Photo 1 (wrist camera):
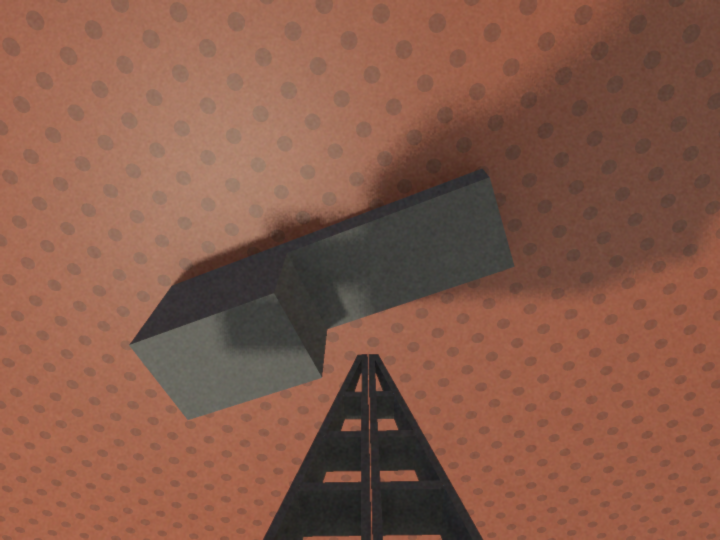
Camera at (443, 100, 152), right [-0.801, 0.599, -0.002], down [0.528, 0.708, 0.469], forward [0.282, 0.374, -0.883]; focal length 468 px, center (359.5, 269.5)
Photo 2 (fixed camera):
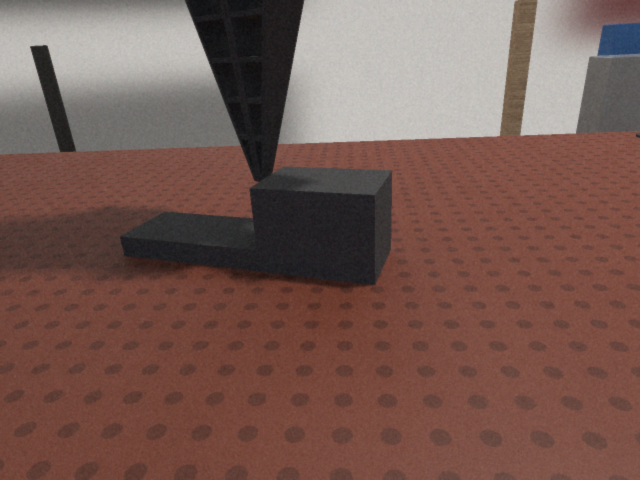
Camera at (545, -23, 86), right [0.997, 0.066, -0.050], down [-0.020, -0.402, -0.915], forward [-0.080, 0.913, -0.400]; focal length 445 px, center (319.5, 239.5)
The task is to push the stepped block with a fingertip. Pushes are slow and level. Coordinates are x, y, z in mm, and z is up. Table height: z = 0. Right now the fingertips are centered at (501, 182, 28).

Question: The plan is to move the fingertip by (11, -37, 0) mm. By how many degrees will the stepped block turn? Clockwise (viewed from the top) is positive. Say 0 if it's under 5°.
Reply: 0

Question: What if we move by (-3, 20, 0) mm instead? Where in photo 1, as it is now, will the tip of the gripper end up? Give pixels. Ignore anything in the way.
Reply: (409, 393)

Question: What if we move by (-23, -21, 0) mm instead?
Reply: (387, 280)

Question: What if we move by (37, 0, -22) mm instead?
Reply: (293, 368)

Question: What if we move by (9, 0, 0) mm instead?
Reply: (346, 372)

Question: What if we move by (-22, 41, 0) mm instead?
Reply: (485, 403)

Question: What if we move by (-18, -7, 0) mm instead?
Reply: (399, 318)

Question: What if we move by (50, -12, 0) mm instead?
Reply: (233, 404)
